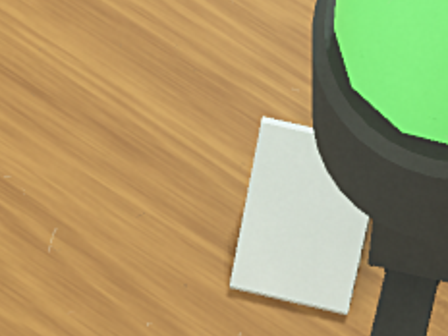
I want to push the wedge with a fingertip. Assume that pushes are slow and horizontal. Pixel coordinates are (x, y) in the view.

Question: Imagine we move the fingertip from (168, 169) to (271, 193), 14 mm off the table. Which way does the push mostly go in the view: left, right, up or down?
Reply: right

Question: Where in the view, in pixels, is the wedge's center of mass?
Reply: (310, 203)

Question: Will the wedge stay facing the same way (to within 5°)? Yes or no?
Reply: Yes
